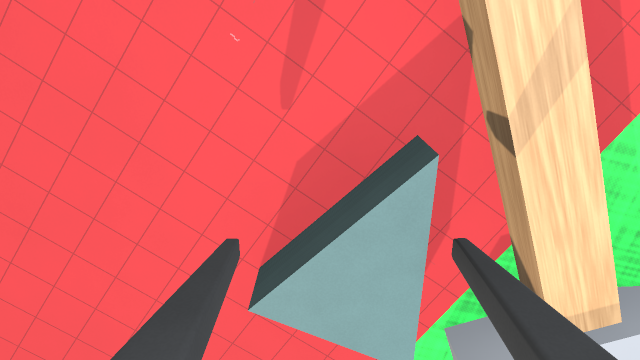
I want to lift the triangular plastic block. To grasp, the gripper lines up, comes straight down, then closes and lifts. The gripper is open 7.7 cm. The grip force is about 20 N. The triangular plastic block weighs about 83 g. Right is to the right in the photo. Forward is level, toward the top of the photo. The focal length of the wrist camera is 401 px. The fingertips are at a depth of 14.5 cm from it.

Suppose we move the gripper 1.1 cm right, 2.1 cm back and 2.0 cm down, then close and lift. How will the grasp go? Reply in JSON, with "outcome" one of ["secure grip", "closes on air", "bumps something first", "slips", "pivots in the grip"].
{"outcome": "bumps something first"}

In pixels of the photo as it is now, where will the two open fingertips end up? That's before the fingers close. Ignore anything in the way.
(278, 268) and (458, 267)

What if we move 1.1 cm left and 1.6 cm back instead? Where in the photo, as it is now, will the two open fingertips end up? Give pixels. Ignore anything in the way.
(213, 285) and (419, 285)

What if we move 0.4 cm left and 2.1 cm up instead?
(213, 279) and (459, 279)

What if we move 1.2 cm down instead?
(245, 232) and (442, 232)
